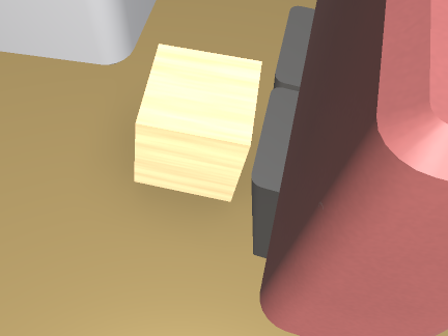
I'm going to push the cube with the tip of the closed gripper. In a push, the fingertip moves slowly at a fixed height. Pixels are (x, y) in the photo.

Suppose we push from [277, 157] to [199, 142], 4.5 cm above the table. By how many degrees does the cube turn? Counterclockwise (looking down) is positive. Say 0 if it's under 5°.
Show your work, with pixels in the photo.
In the photo, it goes mostly left.
The center of mass is at [195, 124]. Projected to the push's height, it's at [198, 107].
The push's line passes below the center of mass.
Pushing left, below the center of mass, turns it clockwise.
Answer: -27
